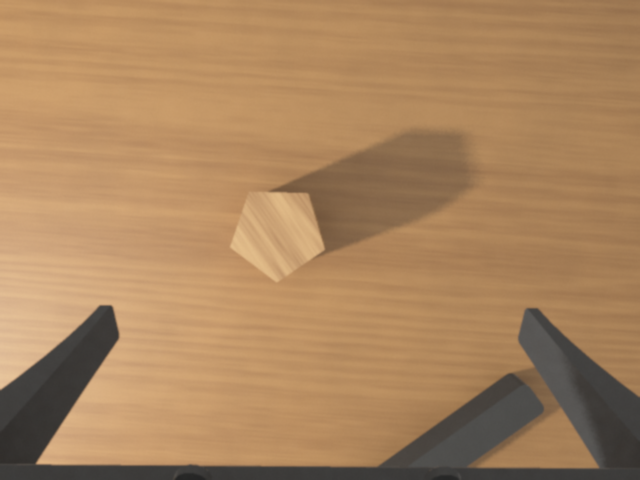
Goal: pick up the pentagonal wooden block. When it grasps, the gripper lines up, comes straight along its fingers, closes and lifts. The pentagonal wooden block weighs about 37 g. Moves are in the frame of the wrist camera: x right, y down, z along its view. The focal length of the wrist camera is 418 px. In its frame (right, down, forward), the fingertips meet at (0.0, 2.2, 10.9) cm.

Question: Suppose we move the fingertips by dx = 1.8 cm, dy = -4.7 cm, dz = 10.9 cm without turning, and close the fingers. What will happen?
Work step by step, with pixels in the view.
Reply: Open fingertips: (252, 191) and (455, 192)
Their height above the table: 2.7 cm
Way in: a finger hits the pentagonal wooden block at (247, 210).
Answer: A finger hits the pentagonal wooden block on the way in.
